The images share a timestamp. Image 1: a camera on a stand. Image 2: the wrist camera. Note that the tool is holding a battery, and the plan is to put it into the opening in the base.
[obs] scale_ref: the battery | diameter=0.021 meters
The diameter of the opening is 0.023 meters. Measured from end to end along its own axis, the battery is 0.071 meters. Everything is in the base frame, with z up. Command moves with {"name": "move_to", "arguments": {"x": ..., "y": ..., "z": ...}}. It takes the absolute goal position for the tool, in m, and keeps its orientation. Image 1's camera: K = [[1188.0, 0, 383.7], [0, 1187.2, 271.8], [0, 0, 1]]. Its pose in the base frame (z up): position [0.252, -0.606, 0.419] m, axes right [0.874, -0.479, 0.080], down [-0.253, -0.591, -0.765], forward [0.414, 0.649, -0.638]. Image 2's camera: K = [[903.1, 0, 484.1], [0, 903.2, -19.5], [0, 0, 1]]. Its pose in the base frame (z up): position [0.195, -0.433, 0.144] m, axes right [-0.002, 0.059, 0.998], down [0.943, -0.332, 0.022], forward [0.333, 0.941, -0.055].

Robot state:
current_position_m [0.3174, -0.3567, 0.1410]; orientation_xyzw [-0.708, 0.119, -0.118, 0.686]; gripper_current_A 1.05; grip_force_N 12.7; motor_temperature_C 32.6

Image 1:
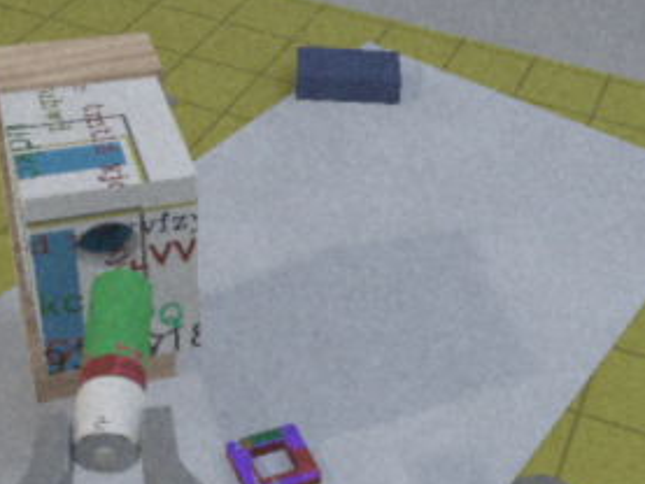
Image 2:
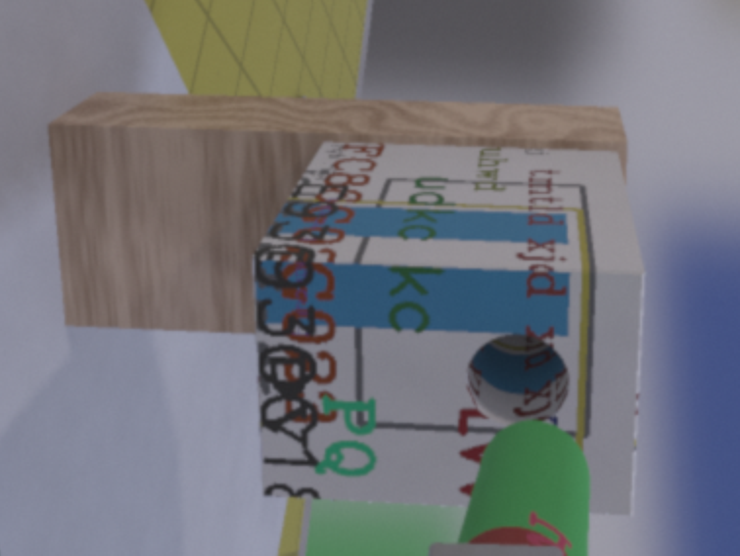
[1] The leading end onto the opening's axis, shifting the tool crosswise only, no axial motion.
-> {"name": "move_to", "arguments": {"x": 0.3177, "y": -0.3567, "z": 0.1371}}
